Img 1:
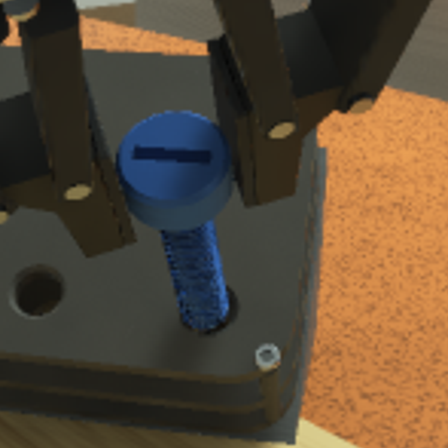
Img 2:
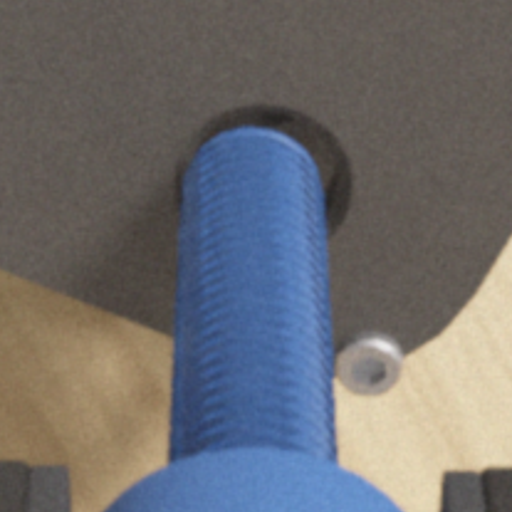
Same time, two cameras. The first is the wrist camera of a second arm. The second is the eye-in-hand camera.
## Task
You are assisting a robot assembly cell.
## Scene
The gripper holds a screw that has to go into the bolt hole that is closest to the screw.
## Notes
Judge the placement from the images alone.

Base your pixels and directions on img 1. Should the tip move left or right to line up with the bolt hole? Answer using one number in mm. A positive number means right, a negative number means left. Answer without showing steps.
0.9
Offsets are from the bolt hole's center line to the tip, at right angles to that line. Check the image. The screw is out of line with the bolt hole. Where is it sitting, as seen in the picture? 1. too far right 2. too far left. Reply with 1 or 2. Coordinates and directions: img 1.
2
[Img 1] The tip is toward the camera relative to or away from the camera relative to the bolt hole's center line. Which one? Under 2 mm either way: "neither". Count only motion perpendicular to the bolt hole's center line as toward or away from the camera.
neither
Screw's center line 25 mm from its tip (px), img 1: x=193, y=258
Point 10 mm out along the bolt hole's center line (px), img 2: x=263, y=247
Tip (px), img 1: x=204, y=308
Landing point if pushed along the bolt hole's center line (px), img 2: x=252, y=187
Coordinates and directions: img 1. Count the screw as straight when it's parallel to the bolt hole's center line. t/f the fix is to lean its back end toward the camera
true
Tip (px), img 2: x=252, y=190
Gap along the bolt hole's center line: 0.4 mm
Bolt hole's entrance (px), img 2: x=263, y=186
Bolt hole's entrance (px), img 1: x=208, y=308
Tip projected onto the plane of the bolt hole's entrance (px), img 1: x=204, y=309
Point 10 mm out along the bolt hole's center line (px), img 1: x=204, y=290
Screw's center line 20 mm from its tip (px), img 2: x=252, y=309
